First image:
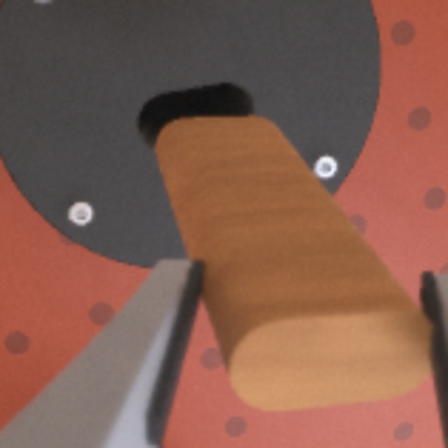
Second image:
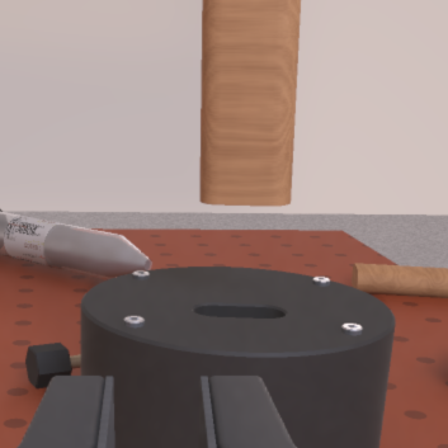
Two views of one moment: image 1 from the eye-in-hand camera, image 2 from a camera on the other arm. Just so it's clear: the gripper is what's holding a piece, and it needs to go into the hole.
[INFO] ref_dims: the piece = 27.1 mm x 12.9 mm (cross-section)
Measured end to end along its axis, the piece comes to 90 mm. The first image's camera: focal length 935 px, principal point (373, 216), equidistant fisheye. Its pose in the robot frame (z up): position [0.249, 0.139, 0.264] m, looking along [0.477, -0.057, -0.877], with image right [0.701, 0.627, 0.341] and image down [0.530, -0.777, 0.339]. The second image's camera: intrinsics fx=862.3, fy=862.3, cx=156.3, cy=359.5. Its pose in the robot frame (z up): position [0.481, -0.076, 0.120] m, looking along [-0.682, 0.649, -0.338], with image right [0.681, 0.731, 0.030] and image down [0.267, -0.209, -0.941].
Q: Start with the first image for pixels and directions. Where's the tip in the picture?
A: (219, 146)

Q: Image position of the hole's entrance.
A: (196, 116)

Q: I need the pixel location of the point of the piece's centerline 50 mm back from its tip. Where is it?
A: (269, 238)

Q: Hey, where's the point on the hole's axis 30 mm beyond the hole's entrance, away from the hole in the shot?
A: (219, 150)

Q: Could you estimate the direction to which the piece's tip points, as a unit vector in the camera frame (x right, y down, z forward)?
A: [-0.31, -0.36, 0.88]

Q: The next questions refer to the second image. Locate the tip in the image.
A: (244, 201)

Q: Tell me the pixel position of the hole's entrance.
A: (239, 310)

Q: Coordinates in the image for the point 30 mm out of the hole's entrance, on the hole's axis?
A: (245, 213)

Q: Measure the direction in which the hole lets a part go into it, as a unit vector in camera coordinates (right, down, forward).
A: [-0.03, 0.94, 0.34]

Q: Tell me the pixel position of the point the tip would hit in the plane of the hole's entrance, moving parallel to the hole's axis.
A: (237, 308)

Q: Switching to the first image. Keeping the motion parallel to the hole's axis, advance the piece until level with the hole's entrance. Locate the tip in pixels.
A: (193, 109)

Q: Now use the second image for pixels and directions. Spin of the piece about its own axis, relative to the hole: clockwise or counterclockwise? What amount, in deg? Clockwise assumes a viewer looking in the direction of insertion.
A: clockwise, 8°

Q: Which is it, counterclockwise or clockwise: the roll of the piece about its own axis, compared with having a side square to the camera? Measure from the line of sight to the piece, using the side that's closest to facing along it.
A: clockwise

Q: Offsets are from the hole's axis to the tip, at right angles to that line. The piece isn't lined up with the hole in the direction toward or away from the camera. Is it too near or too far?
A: Too far

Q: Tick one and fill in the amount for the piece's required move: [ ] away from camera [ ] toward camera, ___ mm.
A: Toward camera, 1.8 mm

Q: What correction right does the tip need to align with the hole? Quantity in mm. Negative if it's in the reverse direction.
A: 0.5

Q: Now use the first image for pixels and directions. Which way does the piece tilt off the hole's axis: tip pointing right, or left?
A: right

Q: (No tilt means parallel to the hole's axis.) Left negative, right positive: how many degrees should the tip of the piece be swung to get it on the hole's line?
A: -2°

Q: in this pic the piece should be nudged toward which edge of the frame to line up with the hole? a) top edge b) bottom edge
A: b
